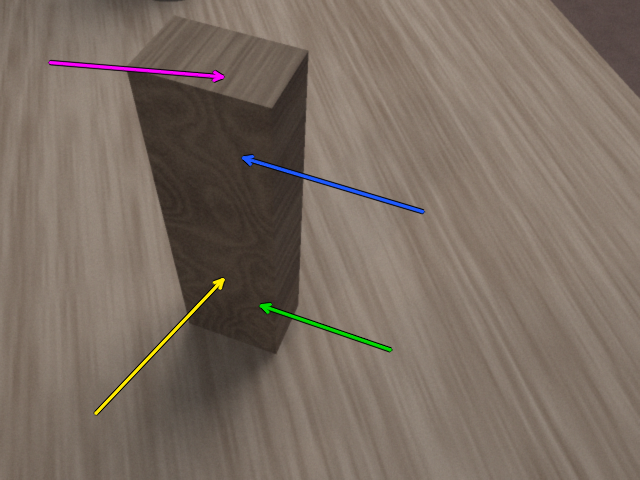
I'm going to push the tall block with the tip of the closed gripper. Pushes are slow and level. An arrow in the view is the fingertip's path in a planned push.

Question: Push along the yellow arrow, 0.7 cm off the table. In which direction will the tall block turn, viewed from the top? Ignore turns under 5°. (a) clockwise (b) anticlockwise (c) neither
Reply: a
